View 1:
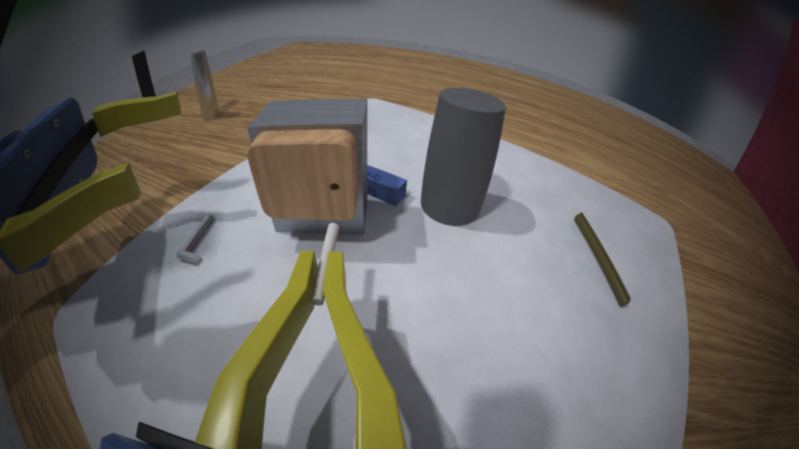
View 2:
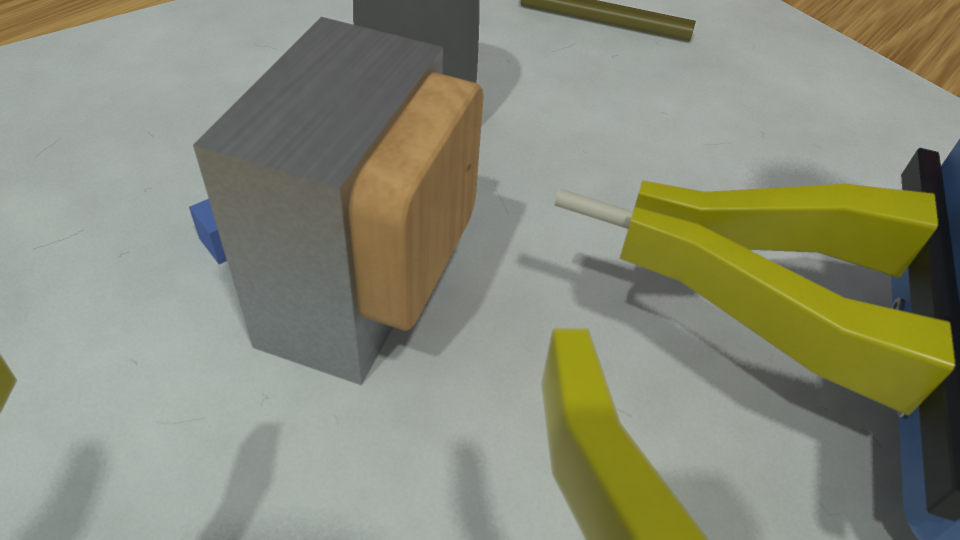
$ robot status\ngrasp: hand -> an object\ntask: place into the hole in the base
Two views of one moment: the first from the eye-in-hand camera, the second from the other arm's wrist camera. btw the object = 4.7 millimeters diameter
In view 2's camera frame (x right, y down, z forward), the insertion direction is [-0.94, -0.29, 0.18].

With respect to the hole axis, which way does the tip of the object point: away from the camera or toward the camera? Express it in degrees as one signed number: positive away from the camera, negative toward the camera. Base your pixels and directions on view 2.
1.3
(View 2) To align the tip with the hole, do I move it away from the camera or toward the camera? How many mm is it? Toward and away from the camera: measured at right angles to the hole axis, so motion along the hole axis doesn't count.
toward, 3.8 mm
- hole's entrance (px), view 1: [334, 187]
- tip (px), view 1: [333, 226]
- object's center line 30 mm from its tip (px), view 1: [320, 286]
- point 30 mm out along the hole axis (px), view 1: [324, 232]
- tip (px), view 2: [557, 197]
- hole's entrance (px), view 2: [468, 172]
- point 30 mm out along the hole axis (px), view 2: [577, 203]
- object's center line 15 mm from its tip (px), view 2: [612, 214]
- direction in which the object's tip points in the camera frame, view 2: [-0.93, -0.32, 0.20]
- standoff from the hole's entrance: 24.1 mm
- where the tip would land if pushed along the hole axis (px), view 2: [471, 172]
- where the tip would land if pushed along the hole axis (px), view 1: [340, 191]
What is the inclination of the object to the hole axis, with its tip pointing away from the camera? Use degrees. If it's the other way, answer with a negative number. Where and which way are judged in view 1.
-1.0
